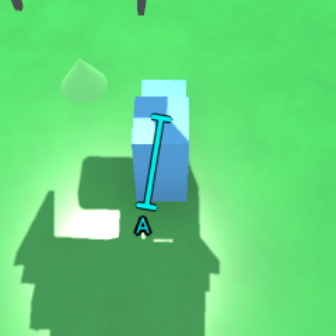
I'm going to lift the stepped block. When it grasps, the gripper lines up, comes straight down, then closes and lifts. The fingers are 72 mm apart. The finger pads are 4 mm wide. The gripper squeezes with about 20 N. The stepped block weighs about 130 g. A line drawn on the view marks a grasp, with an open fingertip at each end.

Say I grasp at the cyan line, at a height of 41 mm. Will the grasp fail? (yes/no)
no
